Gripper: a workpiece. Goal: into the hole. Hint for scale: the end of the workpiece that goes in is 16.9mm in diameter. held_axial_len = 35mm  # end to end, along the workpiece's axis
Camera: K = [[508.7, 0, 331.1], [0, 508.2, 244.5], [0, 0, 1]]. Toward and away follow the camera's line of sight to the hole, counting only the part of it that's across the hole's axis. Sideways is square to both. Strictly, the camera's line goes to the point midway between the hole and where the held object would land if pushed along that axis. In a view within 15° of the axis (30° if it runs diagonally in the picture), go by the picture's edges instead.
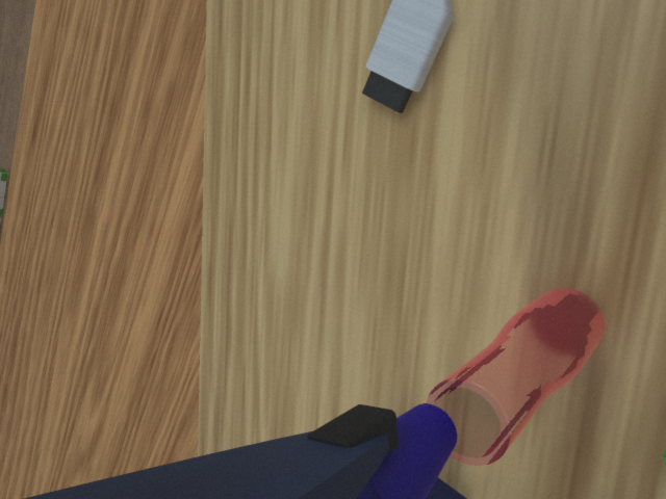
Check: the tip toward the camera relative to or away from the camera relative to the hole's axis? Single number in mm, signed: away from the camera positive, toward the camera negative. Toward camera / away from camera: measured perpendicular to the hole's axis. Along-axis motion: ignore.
5
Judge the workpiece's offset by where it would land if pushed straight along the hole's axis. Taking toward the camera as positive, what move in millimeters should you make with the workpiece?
5 mm
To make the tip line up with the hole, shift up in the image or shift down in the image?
Down
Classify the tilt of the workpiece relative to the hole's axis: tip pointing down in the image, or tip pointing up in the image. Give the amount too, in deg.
2.2 degrees up
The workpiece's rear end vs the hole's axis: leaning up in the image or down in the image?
Down
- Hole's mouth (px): [465, 422]
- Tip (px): [432, 429]
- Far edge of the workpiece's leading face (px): [417, 443]
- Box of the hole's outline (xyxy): [432, 387, 500, 457]
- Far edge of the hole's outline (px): [443, 442]
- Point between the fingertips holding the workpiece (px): [383, 485]
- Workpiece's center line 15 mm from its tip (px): [402, 459]
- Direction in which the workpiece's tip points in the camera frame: [0.59, -0.17, 0.79]
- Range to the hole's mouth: 13.6 cm
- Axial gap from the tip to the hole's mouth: 5 mm
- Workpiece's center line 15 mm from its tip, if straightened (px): [402, 456]
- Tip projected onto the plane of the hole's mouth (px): [441, 420]
